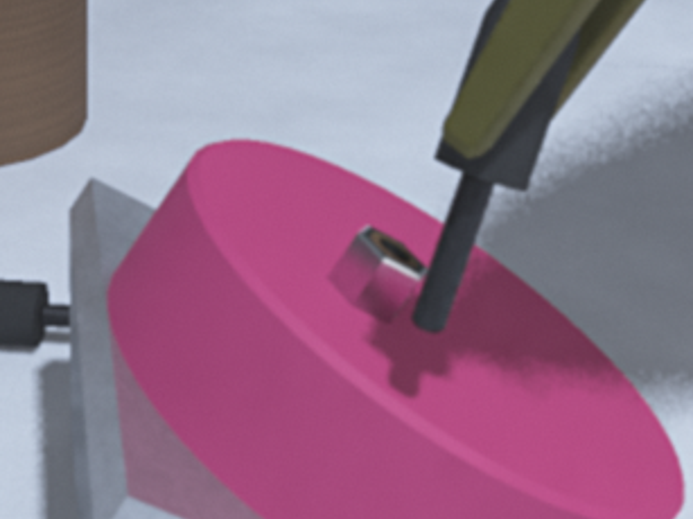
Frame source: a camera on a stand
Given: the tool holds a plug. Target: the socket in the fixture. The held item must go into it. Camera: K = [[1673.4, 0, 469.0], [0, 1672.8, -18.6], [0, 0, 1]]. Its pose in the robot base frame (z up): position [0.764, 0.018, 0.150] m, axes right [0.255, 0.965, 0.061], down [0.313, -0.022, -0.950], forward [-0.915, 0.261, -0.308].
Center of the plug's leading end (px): (425,329)
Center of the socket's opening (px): (394,250)
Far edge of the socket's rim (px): (397,245)
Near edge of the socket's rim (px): (391,254)
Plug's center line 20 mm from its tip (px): (486,157)
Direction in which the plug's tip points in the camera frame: [-0.33, 0.94, -0.01]
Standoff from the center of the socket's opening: 2.1 mm
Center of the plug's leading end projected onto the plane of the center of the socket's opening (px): (415,343)
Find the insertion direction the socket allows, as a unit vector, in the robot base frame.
[0.00, -0.53, -0.85]
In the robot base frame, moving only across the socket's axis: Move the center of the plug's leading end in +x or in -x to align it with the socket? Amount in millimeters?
-x, 26.2 mm
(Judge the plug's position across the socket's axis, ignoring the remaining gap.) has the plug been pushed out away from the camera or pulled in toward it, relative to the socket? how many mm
pulled in toward the camera, 25.2 mm
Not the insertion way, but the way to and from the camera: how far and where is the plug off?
25.2 mm too close to the camera
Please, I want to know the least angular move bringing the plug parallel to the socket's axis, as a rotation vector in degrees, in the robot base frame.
[-11, 11, -7]
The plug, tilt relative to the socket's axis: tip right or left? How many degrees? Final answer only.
Right, 16 deg
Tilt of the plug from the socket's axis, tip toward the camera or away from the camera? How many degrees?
Toward, 6 deg
